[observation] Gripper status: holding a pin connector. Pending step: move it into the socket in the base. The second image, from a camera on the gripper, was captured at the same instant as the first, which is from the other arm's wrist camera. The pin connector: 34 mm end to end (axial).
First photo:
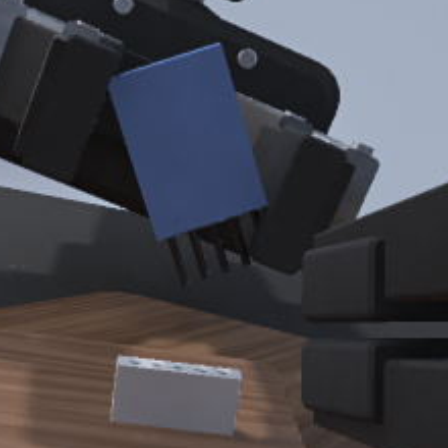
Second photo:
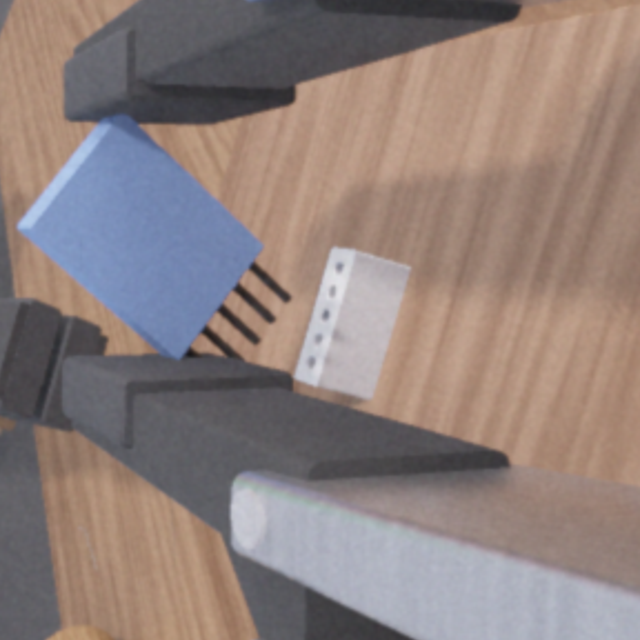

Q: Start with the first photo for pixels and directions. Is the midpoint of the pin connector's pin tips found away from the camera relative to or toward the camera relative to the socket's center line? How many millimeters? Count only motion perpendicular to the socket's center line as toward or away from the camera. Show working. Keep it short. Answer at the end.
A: The first photo: tip at (226, 271), socket at (179, 367)
The second photo: tip at (257, 341), socket at (324, 315)
Let g be the gap along the axis, d the offset away from the first photo's camera, and s the offset to the right in the first photo
s ≈ 5.4 mm
In the first photo it looks 16.5 mm out along the axis: 0.97 g + 0.25 d = 16.5
In the second photo it looks 7.0 mm out along the axis: 0.83 g - 0.56 d + 0.01 s = 7.0
Solving: g = 14.6 mm, d = 9.3 mm
So: 9.3 mm away

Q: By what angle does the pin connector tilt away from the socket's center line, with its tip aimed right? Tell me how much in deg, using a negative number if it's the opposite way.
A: +25

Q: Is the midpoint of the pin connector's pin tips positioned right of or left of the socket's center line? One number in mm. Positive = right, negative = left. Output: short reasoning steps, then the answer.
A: Tip at (226, 271), socket at (179, 367)
Gap along the axis ≈ 14.6 mm
Pushed straight in, it lands at (214, 357)
Its miss has a component of 33.2 px right
Scale that way ≈ 6.17 px/mm
Offset = 33.2 / 6.17 = 5.4 mm
So: +5.4
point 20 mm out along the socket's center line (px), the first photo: (195, 242)
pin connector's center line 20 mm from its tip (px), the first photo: (189, 151)
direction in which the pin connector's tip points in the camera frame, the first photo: [0.29, 0.92, 0.26]
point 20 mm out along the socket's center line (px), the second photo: (201, 281)
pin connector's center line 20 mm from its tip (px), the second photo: (150, 244)
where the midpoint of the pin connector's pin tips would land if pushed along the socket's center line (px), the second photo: (351, 367)
